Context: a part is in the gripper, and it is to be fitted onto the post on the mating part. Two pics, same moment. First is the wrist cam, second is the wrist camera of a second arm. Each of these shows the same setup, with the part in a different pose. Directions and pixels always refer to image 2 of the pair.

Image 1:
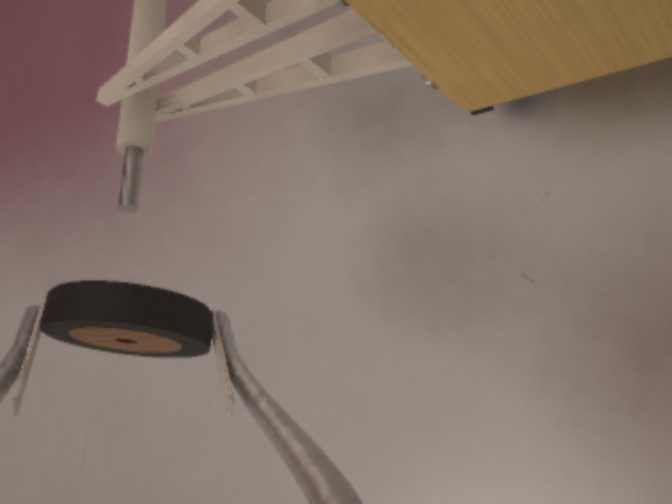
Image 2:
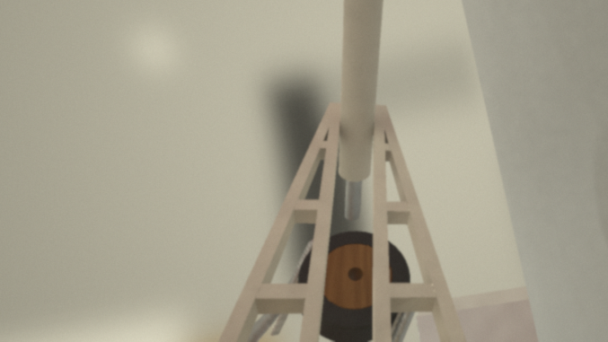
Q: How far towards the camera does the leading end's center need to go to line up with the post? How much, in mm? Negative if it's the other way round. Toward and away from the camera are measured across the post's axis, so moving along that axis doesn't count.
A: -3
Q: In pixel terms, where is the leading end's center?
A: (355, 273)
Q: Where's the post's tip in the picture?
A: (352, 215)
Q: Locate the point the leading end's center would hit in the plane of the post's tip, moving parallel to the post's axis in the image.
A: (358, 221)

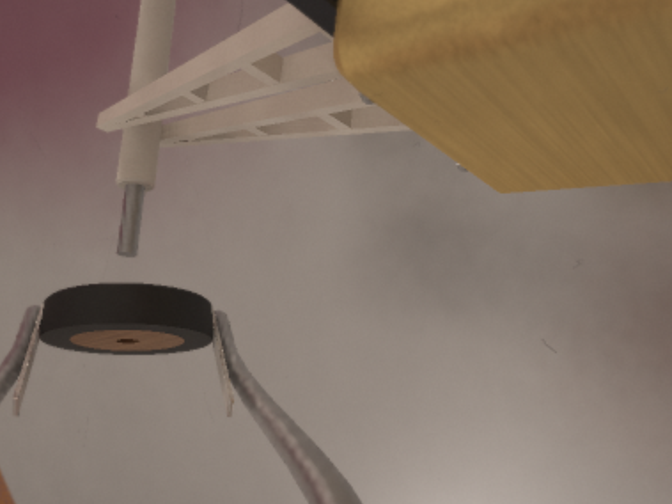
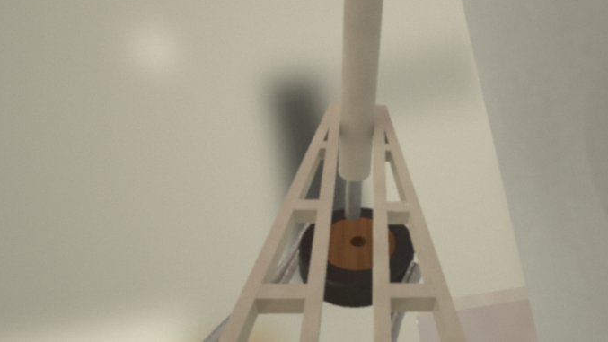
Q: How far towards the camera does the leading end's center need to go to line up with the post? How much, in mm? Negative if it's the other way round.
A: 0
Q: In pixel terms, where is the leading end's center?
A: (358, 241)
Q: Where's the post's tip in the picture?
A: (352, 215)
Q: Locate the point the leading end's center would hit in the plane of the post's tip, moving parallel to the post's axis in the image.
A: (359, 216)

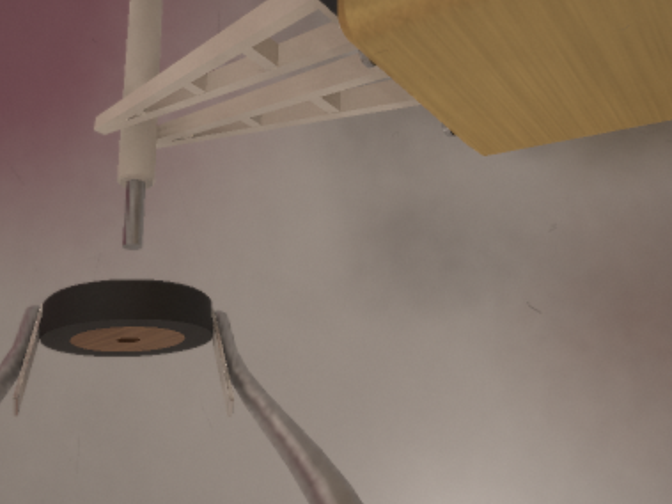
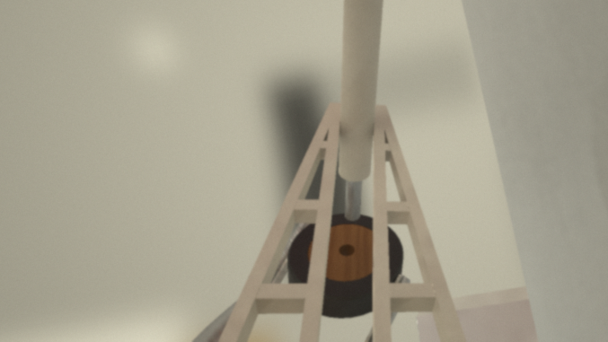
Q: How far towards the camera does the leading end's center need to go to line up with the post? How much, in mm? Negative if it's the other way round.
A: -1
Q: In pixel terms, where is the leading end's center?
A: (346, 250)
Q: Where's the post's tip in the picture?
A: (352, 215)
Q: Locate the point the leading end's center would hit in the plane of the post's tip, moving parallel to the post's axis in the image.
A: (348, 218)

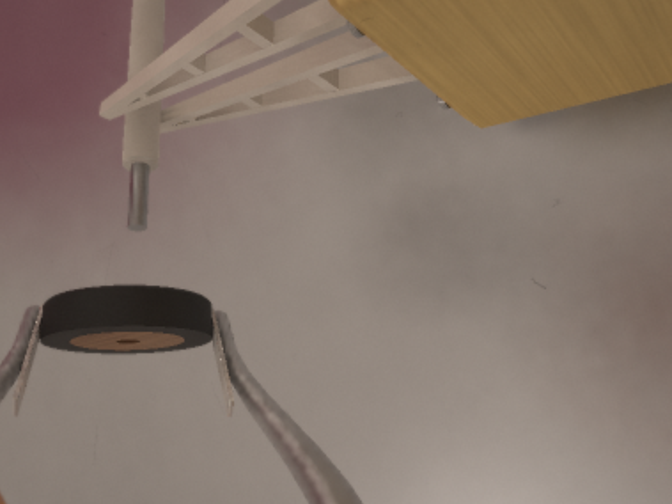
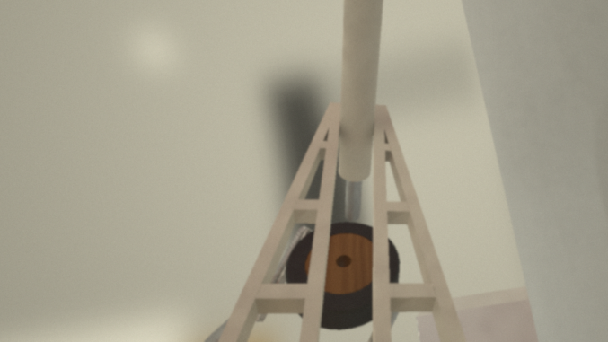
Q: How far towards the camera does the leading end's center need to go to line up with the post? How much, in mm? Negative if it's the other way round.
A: -1
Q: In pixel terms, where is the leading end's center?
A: (343, 261)
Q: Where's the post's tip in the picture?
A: (352, 215)
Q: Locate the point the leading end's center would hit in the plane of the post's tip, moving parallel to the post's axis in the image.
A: (345, 217)

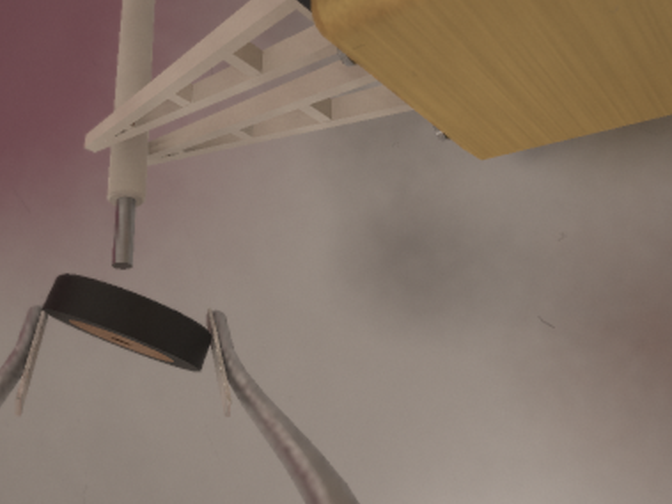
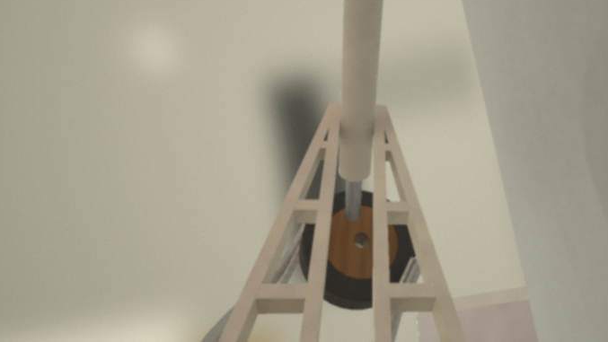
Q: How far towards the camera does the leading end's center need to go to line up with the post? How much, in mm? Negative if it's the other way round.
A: -2
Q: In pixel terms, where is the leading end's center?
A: (361, 239)
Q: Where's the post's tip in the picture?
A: (352, 215)
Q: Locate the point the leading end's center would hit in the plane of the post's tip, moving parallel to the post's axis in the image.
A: (363, 218)
